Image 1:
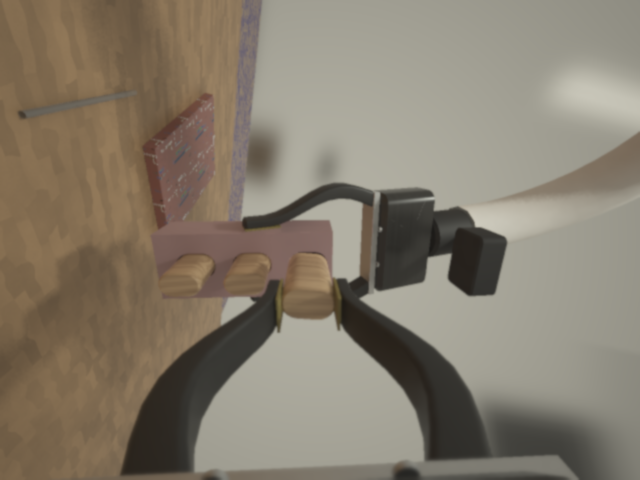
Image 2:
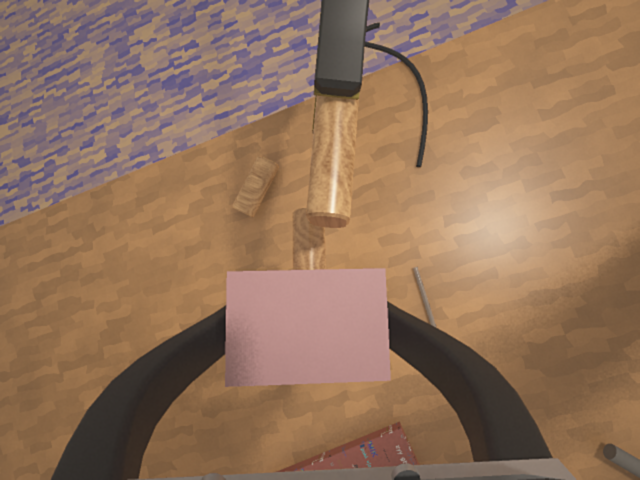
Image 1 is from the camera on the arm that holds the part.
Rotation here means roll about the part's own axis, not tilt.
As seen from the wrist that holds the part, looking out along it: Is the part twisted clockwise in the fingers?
Yes
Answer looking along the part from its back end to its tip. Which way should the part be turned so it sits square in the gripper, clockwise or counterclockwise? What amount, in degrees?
6 degrees counterclockwise
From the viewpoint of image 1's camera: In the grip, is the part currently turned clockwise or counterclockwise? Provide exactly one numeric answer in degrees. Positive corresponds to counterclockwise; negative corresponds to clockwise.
-6
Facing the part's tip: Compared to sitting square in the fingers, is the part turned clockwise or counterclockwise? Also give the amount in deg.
6 degrees counterclockwise
